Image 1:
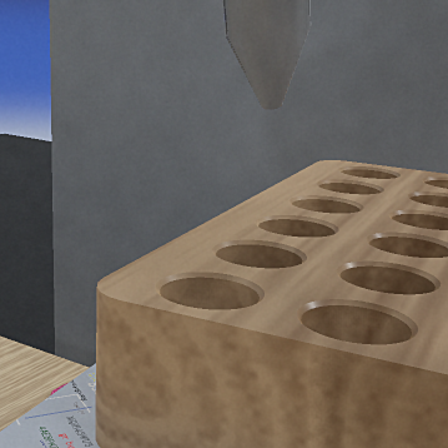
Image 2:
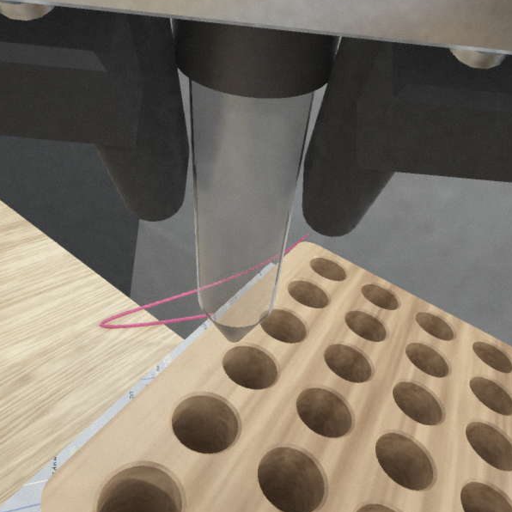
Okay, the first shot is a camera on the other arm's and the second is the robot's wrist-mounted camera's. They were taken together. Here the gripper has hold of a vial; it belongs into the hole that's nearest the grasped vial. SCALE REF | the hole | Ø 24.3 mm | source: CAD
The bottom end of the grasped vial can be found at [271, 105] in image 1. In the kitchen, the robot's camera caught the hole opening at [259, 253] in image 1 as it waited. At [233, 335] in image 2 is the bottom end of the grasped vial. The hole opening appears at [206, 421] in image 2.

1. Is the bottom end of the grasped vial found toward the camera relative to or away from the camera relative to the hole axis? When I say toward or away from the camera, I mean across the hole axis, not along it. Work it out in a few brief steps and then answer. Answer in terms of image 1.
Image 1: bottom at [271, 105], hole at [259, 253]
Image 2: bottom at [233, 335], hole at [206, 421]
Let g be the gap along the axis, d the offset away from image 1's camera, and s the offset to the right in image 1
s ≈ -0.9 mm
In image 1 it looks 38.4 mm out along the axis: 0.96 g + 0.29 d = 38.4
In image 2 it looks 26.8 mm out along the axis: 0.58 g + 0.81 d + 0.03 s = 26.8
Solving: g = 38.3 mm, d = 5.7 mm
Final answer: away
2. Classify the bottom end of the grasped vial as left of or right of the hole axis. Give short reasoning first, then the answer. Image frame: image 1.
Bottom at [271, 105], hole at [259, 253]
Gap along the axis ≈ 38.4 mm
Pushed straight in, it lands at [256, 247]
Its miss has a component of 3.3 px left
Scale that way ≈ 3.55 px/mm
Offset = 3.3 / 3.55 = 0.9 mm
Final answer: left
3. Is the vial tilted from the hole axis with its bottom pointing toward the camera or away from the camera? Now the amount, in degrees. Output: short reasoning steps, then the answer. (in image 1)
If it were straight, the vial would be seen about 84° from end-on
It's seen about 70° from end-on
Its top leans 84 - 70 = 14° toward the camera, so its bottom points away from the camera
Final answer: away, 14°
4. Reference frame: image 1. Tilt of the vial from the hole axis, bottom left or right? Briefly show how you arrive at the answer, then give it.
Bottom at [271, 105]
20 mm back along its center line: [267, 25]
If it were straight, that would be at [281, 21]
The difference has a component of 12.9 px left
At about 4.03 px/mm, that's 12.9 / 4.03 = 3.2 mm
Its top leans asin(3.2 / 20) = 9° that way, so its bottom points right
Final answer: right
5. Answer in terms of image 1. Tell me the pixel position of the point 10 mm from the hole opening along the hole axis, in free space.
[263, 217]
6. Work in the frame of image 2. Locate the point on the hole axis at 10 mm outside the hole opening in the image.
[212, 404]
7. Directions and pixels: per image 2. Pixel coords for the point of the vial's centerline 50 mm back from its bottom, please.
[243, 201]
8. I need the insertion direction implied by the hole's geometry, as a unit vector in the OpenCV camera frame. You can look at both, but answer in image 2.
[-0.28, 0.73, 0.63]
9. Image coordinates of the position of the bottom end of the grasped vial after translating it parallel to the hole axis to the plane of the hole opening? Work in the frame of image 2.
[207, 408]
